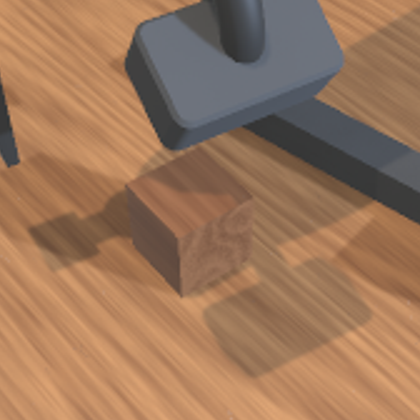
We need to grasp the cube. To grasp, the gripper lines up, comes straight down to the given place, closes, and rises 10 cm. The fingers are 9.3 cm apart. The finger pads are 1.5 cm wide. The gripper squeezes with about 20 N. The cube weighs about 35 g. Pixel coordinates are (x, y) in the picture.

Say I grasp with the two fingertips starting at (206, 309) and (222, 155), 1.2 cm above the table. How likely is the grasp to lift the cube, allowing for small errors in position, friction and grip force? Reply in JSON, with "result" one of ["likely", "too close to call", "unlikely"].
{"result": "too close to call"}
